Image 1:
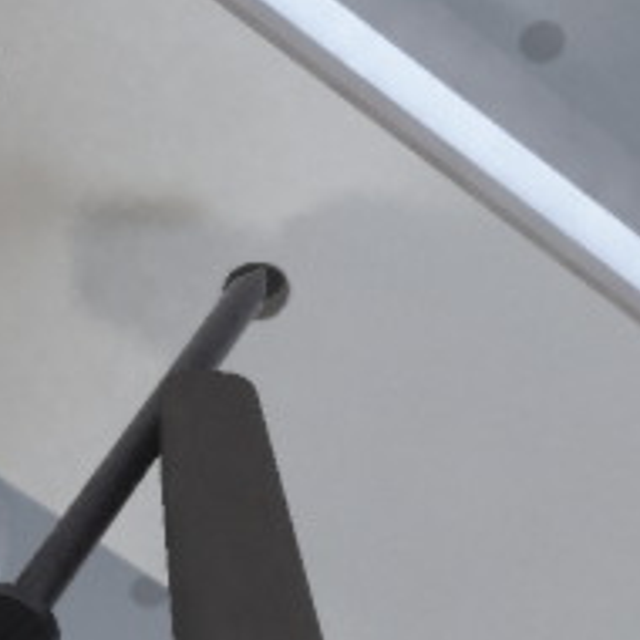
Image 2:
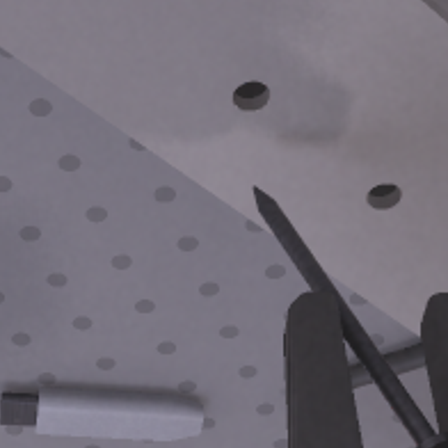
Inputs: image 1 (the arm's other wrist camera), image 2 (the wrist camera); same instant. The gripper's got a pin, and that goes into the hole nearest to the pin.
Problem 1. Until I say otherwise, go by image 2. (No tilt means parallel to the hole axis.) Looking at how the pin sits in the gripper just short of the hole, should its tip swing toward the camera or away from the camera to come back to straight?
Its tip should swing 6.5° away from the camera.

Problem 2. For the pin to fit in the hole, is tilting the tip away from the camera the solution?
Yes

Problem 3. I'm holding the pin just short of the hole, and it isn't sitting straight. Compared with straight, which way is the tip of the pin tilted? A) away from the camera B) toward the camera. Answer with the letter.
B

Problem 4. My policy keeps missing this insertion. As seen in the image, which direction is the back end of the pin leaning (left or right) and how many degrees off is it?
Right, 21.1 degrees

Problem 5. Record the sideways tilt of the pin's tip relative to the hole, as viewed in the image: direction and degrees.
Left, 21.1°

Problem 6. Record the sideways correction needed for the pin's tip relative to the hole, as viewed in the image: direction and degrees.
Right, 21.1°

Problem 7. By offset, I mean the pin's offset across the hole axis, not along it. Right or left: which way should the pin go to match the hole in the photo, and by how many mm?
Right, 1.0 mm

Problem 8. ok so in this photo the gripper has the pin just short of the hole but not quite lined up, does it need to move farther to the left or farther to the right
farther to the right

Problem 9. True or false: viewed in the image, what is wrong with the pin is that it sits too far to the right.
False

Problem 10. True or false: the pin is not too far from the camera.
False
